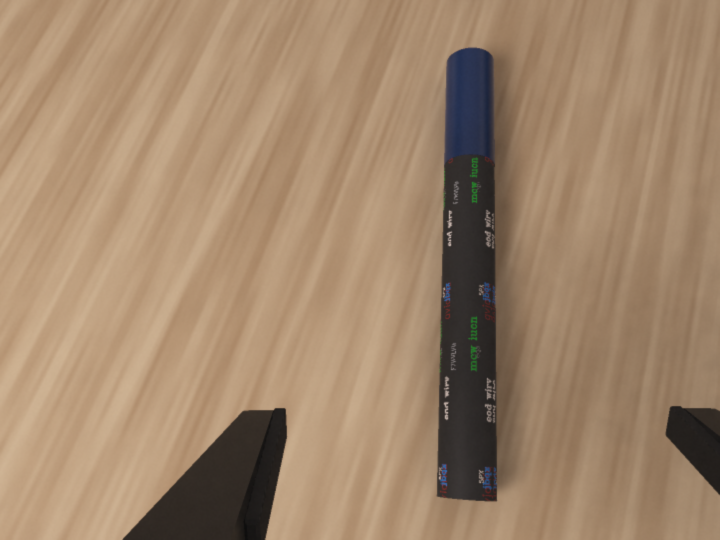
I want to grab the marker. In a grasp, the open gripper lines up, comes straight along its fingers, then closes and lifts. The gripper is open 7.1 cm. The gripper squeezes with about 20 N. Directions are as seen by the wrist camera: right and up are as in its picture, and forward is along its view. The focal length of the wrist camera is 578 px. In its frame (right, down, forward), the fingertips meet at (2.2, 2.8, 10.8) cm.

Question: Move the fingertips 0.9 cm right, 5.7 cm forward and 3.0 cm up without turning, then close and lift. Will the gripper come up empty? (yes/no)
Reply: yes

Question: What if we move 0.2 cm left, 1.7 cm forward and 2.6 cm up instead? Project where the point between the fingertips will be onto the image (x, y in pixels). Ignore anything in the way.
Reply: (452, 281)

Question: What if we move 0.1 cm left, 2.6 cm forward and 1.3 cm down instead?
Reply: (451, 445)
